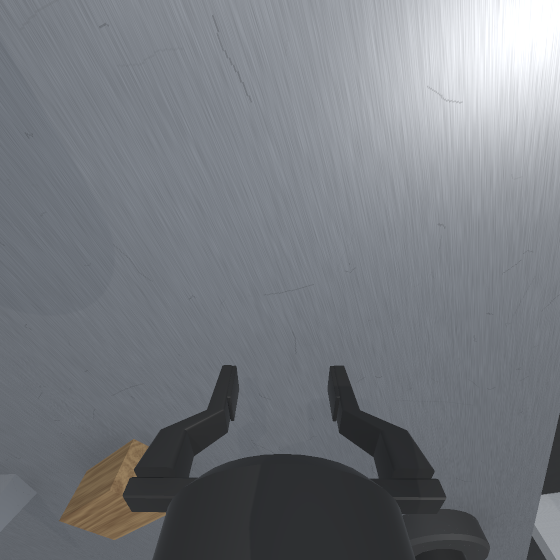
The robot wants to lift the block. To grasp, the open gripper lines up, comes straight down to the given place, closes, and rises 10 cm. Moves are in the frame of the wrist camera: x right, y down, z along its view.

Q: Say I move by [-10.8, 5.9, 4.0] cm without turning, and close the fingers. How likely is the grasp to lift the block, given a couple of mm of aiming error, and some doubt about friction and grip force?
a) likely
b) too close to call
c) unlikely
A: c

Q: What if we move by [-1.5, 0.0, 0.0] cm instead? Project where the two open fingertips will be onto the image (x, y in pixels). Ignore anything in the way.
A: [207, 377] and [298, 377]

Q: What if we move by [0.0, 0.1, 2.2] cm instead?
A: [243, 365] and [320, 365]
